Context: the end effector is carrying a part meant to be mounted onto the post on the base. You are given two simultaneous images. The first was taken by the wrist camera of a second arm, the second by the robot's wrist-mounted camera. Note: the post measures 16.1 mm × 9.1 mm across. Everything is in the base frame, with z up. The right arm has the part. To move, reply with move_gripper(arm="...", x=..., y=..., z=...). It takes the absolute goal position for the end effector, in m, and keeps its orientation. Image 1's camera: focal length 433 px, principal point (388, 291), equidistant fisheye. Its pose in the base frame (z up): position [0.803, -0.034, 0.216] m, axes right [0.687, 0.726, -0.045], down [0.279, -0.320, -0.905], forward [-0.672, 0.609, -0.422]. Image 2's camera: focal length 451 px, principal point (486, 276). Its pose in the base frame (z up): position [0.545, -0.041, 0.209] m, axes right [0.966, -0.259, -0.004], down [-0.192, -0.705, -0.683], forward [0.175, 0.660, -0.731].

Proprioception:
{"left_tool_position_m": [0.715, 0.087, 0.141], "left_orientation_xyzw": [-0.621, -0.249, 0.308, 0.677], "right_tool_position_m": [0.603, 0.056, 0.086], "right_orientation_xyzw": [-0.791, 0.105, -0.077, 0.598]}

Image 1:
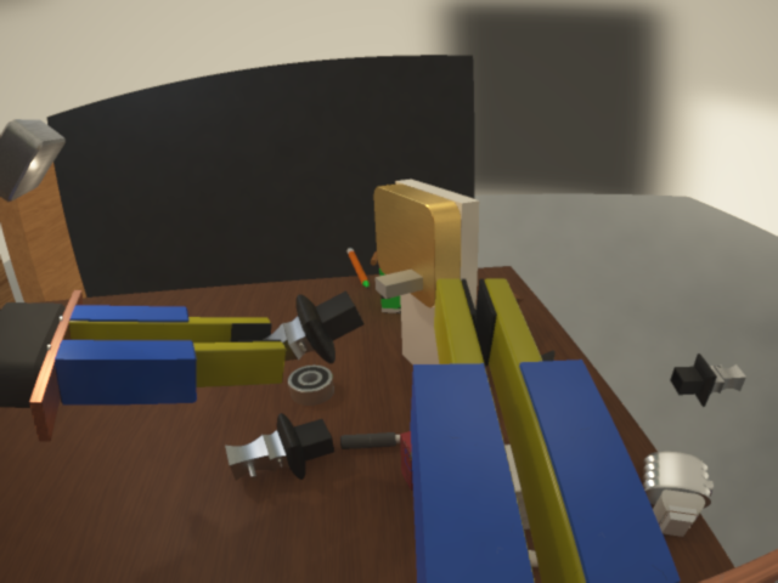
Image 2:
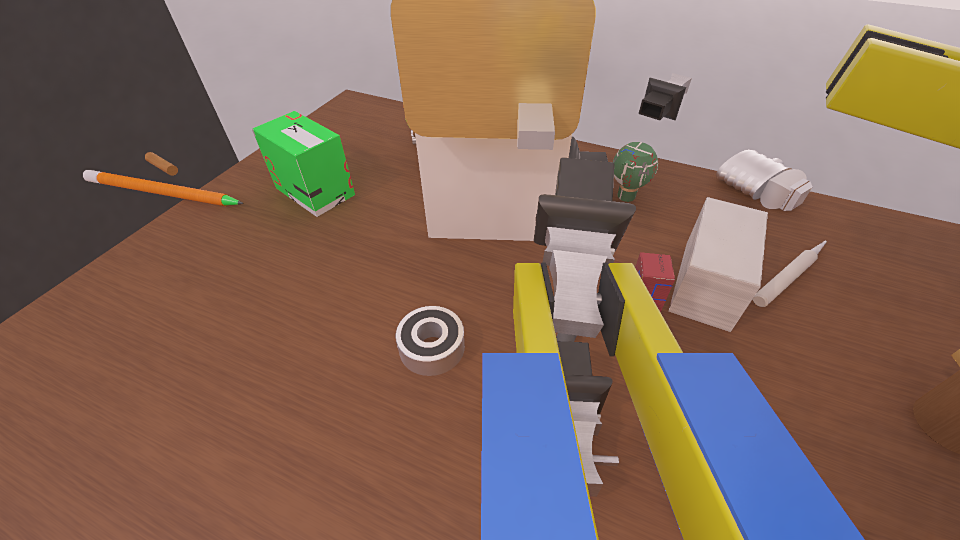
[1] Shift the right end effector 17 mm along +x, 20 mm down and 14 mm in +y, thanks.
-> move_gripper(arm="right", x=0.620, y=0.070, z=0.066)

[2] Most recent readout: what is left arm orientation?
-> [-0.621, -0.249, 0.308, 0.677]
